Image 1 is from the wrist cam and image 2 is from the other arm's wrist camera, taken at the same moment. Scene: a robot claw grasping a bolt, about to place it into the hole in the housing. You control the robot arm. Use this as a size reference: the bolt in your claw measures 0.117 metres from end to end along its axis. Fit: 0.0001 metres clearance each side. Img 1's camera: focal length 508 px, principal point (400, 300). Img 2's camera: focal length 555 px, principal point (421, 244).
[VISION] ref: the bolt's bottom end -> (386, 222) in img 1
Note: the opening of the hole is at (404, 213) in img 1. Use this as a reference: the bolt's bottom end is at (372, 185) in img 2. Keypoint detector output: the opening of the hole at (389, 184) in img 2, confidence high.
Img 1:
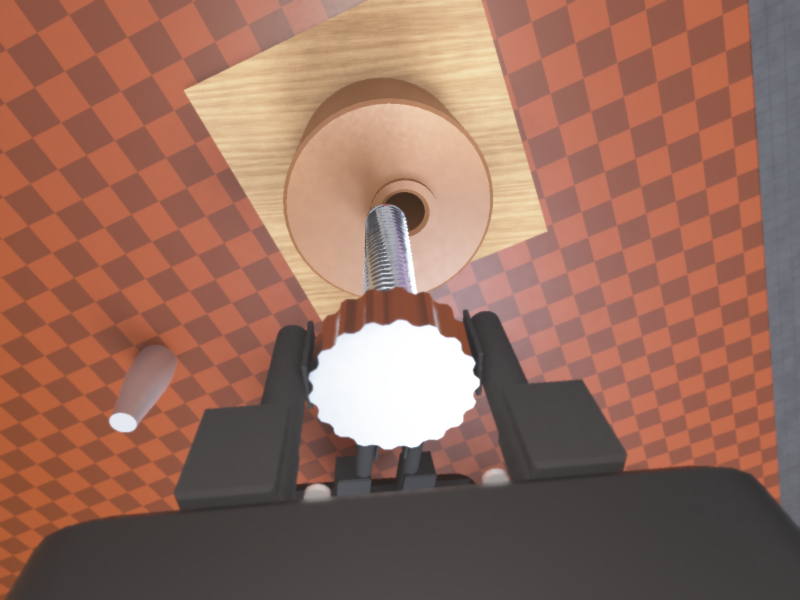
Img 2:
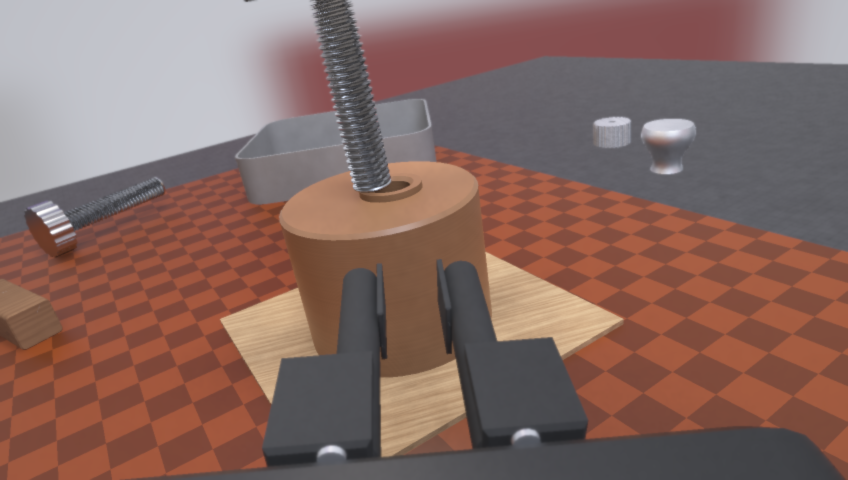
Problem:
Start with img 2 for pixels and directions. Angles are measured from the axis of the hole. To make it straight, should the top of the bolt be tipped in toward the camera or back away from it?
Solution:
It should be tipped 2 degrees back away from the camera.

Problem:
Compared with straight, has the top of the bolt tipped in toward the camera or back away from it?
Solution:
It has tipped 2 degrees in toward the camera.

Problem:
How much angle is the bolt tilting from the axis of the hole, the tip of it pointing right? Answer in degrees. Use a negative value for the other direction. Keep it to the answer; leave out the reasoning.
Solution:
2

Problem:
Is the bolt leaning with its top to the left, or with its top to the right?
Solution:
Top to the left

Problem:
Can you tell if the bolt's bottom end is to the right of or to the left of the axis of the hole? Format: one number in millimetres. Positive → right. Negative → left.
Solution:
-9

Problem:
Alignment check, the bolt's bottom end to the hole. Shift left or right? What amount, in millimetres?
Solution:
right, 9 mm

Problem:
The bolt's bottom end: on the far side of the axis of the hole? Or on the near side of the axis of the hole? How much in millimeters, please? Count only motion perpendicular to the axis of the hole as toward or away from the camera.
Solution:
near side, 4 mm
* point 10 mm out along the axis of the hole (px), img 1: (406, 221)
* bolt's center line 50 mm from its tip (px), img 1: (388, 274)
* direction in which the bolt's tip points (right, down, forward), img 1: [-0.04, -0.54, 0.84]
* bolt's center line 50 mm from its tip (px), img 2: (349, 84)
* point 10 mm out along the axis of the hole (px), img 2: (386, 165)
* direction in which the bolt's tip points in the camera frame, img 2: [0.17, 0.87, 0.47]
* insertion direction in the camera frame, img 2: [0.15, 0.89, 0.43]
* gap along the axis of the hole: 2 mm
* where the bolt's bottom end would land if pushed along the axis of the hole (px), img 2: (373, 189)
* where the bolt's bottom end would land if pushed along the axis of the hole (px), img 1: (386, 220)

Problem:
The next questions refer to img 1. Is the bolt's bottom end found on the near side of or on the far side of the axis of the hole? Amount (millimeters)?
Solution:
far side, 2 mm
